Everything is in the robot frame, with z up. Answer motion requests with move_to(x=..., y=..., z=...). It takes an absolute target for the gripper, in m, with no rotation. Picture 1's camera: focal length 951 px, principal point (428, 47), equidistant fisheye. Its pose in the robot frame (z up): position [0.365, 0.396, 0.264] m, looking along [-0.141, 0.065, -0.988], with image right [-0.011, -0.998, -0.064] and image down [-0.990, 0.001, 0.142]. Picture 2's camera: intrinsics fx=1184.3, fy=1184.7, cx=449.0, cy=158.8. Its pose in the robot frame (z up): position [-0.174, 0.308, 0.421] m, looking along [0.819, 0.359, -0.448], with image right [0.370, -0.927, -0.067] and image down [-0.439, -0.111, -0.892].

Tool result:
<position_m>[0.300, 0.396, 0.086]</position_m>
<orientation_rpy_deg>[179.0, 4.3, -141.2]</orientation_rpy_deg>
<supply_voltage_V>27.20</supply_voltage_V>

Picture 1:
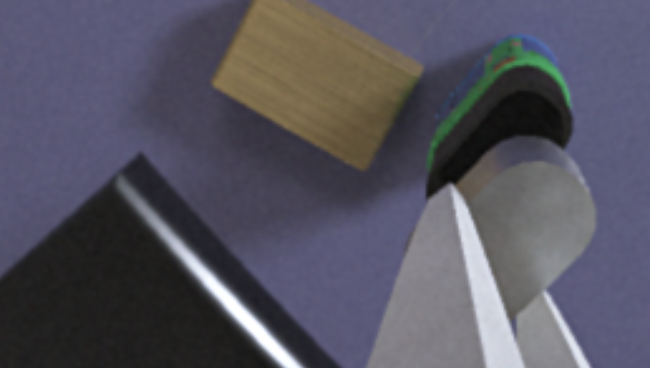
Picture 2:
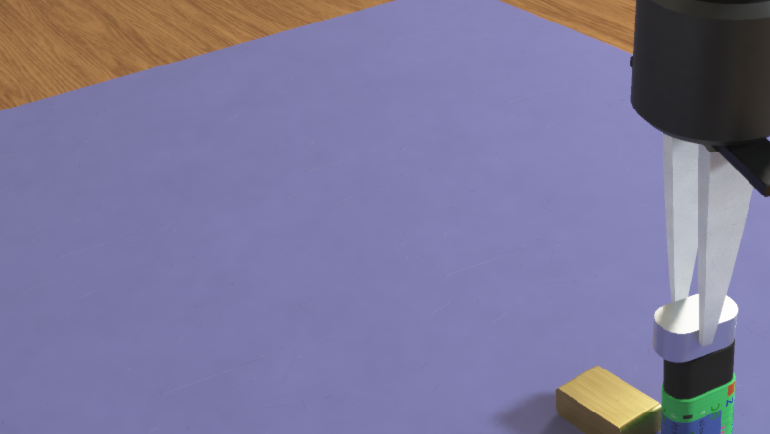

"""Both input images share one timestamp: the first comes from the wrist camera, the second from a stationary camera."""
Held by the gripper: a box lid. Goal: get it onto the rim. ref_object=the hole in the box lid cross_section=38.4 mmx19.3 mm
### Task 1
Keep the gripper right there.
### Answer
move_to(x=0.300, y=0.396, z=0.086)
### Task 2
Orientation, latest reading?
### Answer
[179.0, 4.3, -141.2]
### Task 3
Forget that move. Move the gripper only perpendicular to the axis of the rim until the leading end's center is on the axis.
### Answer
move_to(x=0.311, y=0.395, z=0.086)
